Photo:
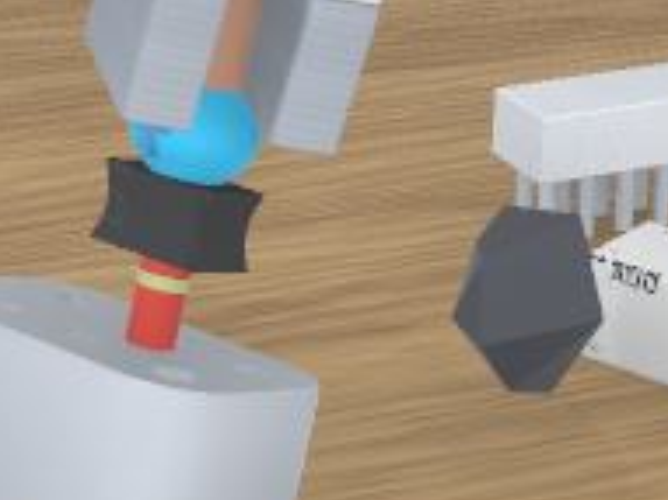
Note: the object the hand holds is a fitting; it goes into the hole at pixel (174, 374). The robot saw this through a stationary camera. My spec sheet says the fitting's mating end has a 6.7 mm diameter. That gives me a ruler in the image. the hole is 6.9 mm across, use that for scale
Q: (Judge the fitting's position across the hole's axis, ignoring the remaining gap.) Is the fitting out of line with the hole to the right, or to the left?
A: left
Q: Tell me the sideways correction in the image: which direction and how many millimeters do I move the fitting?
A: Right, 3.9 mm
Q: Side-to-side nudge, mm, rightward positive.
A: 3.9 mm
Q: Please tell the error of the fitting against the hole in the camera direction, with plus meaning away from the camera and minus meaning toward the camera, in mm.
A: +11.4 mm
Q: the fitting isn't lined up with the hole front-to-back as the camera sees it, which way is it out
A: back, away from the camera
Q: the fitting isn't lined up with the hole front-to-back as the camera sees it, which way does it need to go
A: forward, toward the camera
